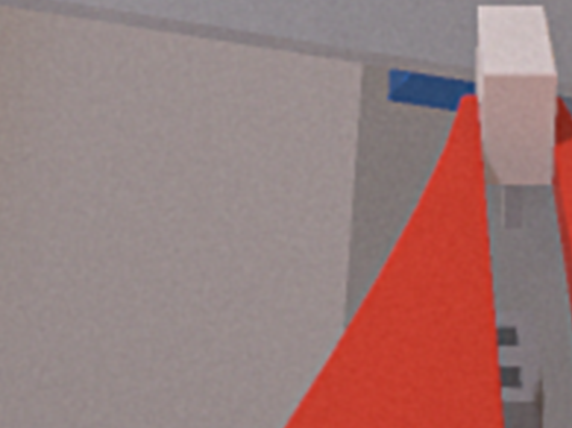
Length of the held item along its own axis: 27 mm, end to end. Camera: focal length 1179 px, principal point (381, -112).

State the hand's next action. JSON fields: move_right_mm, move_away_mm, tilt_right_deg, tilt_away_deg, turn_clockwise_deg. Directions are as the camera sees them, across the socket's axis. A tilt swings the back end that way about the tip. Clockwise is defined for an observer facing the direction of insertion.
{"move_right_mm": 0.0, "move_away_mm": 0.0, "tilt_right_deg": 0, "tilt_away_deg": 0, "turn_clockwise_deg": 0}
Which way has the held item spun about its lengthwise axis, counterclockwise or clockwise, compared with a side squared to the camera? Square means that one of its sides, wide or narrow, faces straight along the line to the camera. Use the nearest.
Counterclockwise
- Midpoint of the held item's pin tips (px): (510, 203)
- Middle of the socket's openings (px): (505, 353)
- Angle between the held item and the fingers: 90°
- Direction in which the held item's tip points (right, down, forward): [0.02, 0.92, 0.39]
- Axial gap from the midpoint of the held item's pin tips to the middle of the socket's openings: 27.3 mm
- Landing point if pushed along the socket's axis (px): (505, 353)
